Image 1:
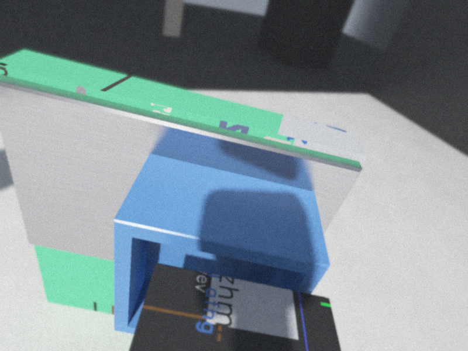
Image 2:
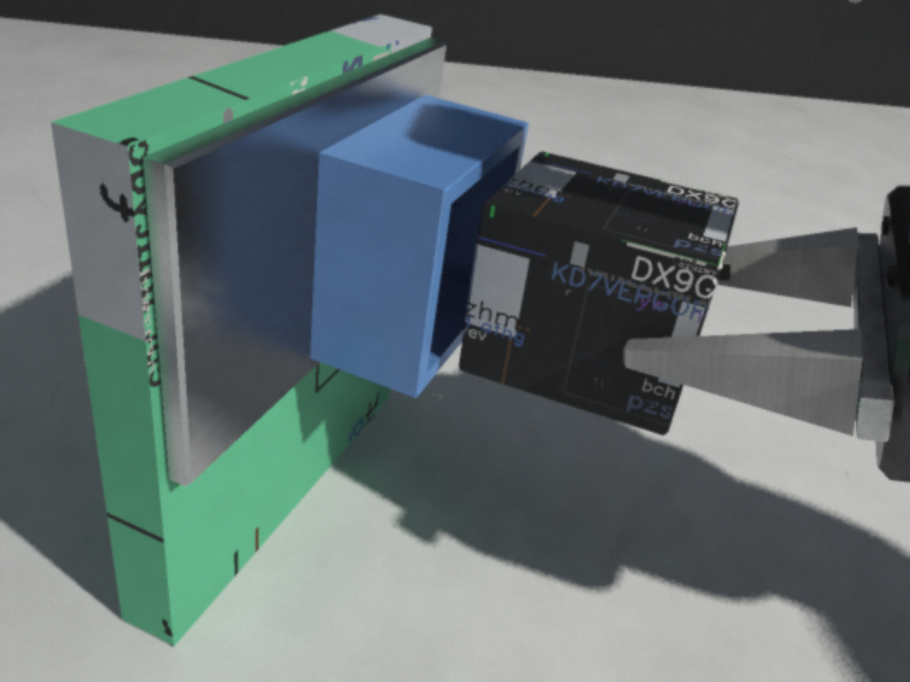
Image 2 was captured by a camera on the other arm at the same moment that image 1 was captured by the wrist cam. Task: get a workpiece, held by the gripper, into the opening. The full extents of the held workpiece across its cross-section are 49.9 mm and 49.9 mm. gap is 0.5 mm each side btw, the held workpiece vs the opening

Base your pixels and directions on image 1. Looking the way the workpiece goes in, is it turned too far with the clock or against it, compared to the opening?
With it
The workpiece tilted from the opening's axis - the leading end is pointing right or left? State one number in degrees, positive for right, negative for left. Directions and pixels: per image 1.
-1.5
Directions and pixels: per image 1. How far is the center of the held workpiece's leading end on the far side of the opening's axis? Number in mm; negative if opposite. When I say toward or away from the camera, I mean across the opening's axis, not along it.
+2.5
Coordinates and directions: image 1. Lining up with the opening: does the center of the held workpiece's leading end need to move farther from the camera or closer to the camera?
closer
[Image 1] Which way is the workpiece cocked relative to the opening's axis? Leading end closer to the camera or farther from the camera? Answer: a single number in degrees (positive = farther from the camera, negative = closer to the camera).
+1.4
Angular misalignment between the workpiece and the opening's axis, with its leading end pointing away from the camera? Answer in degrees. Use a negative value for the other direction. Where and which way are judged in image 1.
+1.4
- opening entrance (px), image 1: (205, 303)
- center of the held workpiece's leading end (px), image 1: (224, 324)
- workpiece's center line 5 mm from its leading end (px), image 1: (223, 340)
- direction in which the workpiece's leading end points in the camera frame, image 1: [0.04, -0.57, 0.82]
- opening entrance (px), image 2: (474, 256)
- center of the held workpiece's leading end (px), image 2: (498, 256)
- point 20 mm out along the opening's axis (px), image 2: (541, 277)
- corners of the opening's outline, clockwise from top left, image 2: (451, 203), (520, 144), (492, 295), (426, 373)
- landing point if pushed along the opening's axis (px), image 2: (483, 251)
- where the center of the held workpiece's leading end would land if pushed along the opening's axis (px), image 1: (225, 310)
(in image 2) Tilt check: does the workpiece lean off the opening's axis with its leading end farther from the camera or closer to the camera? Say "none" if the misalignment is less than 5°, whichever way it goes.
none
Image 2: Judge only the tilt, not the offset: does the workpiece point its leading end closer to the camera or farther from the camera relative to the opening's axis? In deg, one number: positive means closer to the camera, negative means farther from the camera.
+0.4
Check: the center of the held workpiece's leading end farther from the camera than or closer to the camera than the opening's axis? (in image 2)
farther
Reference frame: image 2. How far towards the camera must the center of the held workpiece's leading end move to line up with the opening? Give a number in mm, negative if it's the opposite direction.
+7.1
